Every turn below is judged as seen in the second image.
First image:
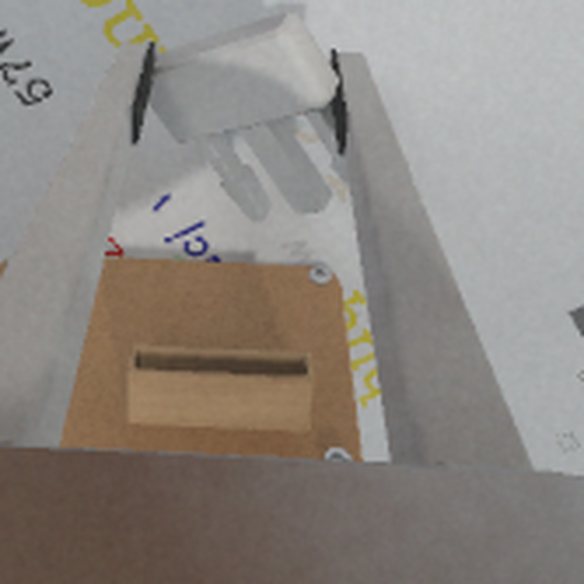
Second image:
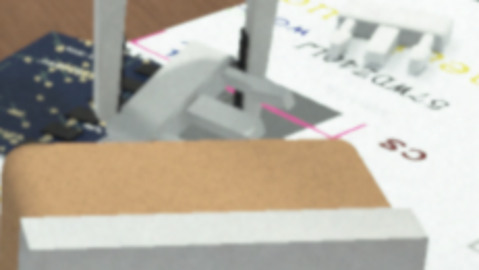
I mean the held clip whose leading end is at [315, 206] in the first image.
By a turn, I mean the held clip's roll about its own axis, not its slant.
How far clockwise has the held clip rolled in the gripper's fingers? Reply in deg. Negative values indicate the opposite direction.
-28.6

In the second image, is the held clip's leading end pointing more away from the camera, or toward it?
Toward

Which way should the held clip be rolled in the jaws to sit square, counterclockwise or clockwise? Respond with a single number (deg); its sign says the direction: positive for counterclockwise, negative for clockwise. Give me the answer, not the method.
-28.6
